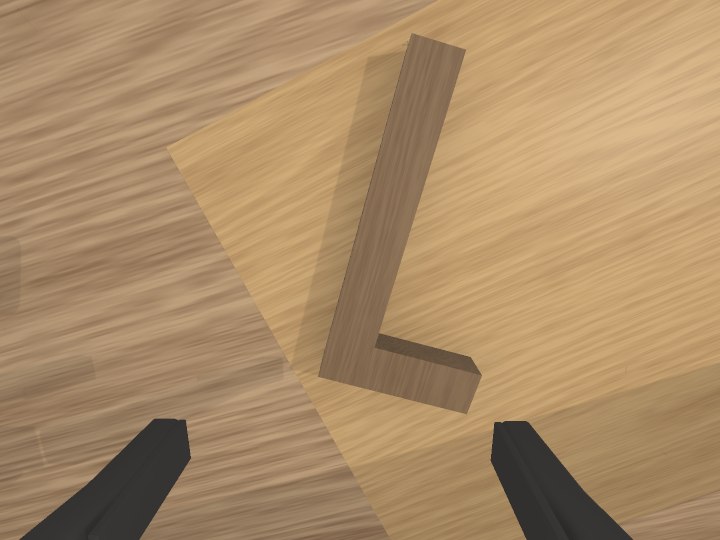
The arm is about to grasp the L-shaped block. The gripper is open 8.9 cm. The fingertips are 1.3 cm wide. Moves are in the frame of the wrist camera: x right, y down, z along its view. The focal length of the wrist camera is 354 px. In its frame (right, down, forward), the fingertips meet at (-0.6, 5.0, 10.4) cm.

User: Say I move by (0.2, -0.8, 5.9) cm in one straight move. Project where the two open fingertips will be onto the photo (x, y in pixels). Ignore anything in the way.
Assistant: (255, 360) and (449, 361)

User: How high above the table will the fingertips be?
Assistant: 4.2 cm

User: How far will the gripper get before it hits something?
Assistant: All the way

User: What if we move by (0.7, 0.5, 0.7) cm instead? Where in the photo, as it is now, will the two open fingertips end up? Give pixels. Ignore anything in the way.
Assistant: (220, 445) and (504, 447)

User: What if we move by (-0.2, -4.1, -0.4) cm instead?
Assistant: (174, 301) and (489, 302)

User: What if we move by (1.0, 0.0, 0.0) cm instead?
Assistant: (222, 439) and (525, 441)

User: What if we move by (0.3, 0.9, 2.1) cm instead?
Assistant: (226, 434) and (477, 436)

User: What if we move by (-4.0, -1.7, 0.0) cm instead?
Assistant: (53, 382) and (354, 384)

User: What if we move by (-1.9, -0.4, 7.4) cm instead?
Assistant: (221, 361) and (398, 362)
